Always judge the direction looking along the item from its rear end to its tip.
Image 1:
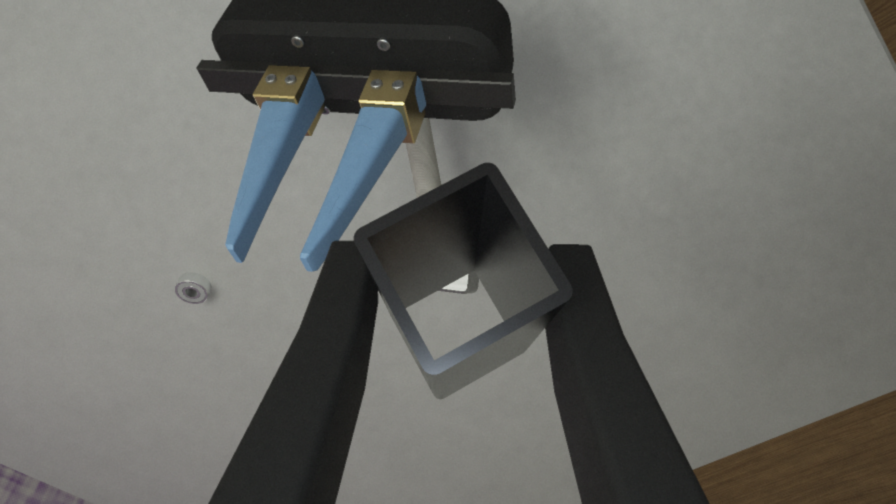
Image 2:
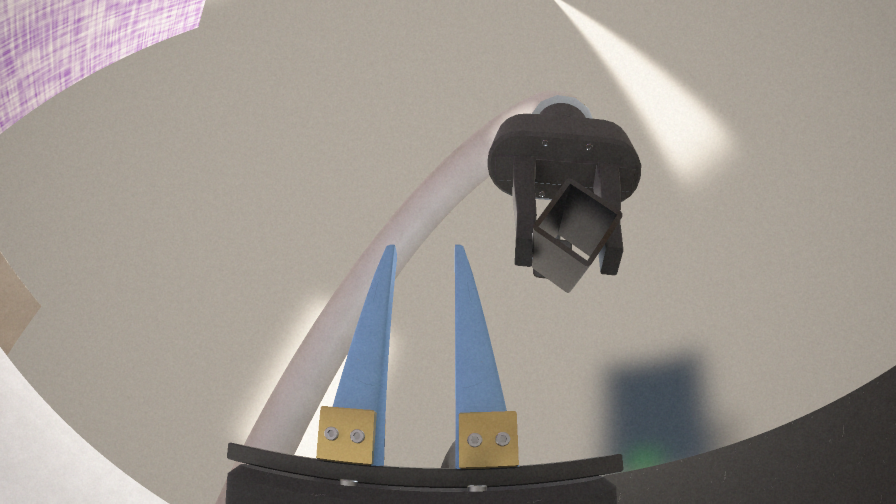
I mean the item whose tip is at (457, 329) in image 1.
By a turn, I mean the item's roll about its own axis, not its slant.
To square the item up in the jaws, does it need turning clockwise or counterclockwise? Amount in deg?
30 deg clockwise

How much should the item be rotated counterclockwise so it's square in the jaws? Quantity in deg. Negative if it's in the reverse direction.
-30
